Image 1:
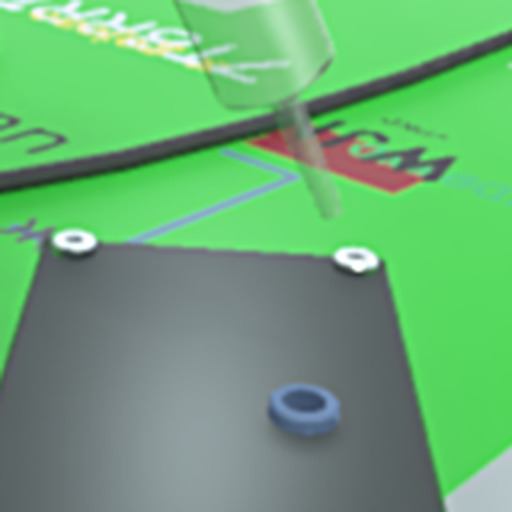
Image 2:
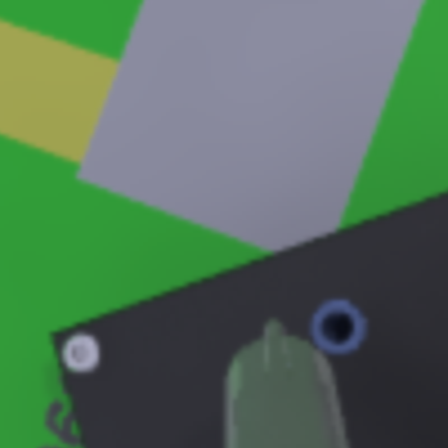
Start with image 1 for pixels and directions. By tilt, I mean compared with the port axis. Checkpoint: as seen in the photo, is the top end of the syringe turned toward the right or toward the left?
left
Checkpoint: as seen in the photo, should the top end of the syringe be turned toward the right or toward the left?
right
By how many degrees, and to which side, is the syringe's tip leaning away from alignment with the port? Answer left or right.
26 degrees, right
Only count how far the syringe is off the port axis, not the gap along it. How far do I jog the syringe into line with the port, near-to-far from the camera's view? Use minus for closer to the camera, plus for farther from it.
-6.0 mm
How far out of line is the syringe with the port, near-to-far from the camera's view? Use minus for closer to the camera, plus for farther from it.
+6.0 mm
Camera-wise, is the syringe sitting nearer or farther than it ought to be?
farther
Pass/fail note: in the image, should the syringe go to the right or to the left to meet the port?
To the left
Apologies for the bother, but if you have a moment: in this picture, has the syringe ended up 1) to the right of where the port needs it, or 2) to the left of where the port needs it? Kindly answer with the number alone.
1
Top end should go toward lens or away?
away
